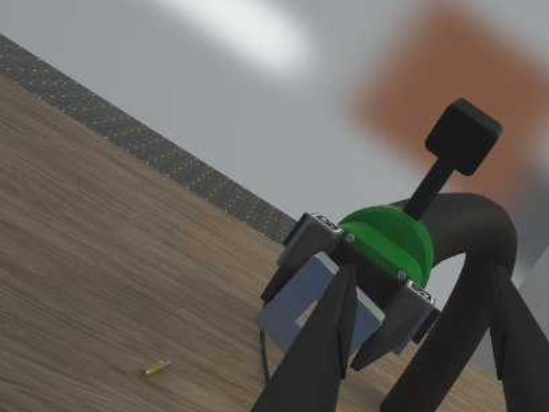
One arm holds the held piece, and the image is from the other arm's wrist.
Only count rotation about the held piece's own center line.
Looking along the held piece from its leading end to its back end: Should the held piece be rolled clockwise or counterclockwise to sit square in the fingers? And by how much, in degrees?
Counterclockwise, 9°

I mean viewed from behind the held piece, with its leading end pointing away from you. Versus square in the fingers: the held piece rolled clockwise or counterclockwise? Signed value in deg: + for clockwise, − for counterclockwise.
-9

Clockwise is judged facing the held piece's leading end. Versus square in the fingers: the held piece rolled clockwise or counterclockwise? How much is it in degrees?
Clockwise, 9°

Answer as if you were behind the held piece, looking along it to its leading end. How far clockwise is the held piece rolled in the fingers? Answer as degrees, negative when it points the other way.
-9
